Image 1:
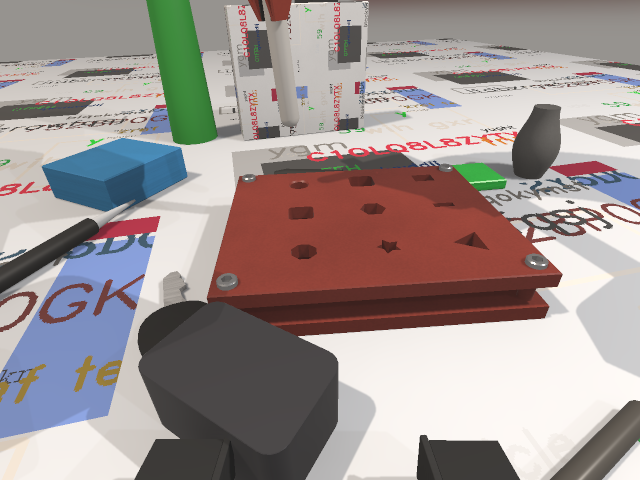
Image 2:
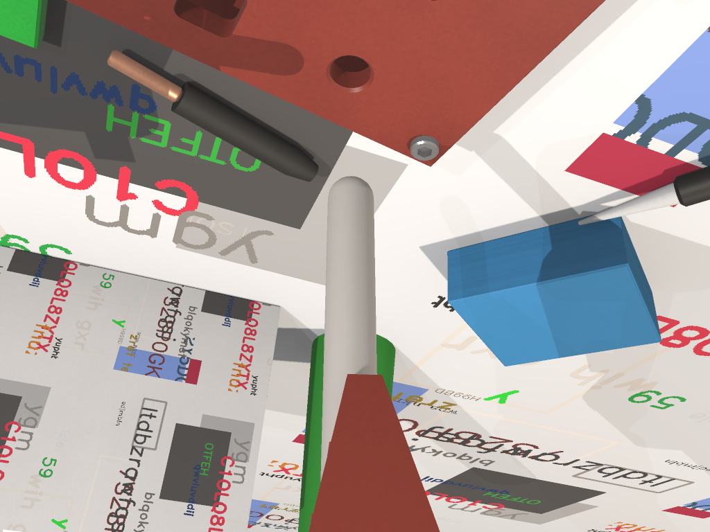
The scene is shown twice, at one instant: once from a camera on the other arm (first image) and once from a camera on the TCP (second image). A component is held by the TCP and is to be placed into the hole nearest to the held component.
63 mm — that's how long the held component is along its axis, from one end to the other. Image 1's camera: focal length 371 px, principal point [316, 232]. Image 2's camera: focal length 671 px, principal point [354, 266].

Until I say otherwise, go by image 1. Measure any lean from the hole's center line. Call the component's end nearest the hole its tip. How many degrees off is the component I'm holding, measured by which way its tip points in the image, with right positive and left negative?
4°
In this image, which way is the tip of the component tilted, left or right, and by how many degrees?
Right, 4 degrees
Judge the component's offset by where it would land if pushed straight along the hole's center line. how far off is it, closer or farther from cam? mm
closer, 1.1 mm
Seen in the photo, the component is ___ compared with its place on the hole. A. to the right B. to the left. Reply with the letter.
B
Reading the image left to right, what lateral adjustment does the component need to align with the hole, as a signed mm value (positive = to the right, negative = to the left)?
+2.0 mm
